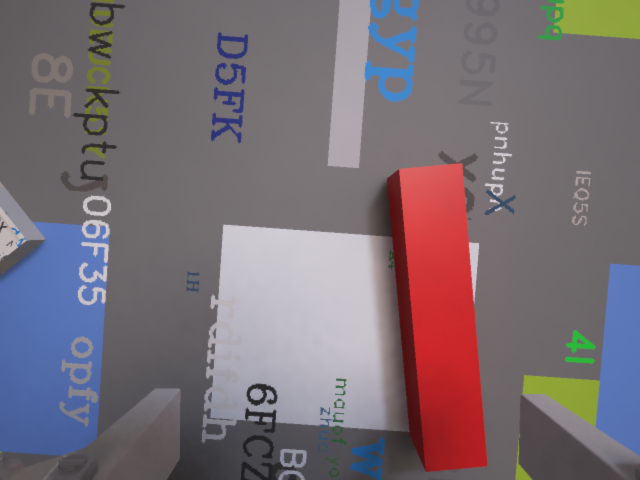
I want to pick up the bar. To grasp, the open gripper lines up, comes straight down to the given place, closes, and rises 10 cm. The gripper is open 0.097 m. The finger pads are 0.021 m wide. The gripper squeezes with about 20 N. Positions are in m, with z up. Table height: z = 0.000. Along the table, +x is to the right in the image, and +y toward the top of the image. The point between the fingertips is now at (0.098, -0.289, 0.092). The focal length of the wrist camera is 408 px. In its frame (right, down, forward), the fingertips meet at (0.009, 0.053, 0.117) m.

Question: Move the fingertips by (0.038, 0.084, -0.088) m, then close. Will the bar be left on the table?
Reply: No.

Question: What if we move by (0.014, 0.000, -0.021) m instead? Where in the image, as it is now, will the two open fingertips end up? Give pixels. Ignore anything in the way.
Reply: (241, 394) and (529, 398)

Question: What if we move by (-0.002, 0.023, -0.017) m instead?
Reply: (190, 328) and (488, 333)

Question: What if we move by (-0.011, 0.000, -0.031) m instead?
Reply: (179, 383) and (447, 387)
